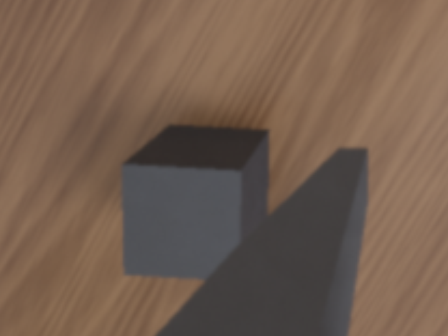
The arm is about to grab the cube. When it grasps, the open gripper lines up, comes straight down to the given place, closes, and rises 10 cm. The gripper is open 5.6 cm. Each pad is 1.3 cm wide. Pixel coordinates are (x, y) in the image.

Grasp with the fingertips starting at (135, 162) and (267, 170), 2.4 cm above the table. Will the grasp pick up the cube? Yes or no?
Yes
